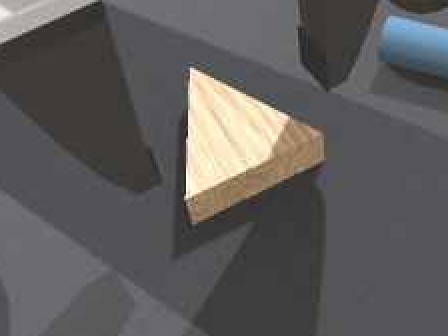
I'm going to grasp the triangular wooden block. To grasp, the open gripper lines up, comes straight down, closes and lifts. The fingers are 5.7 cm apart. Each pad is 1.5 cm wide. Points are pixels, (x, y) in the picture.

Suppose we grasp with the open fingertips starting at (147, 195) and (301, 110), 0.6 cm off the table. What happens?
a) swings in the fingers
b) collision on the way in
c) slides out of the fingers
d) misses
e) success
e
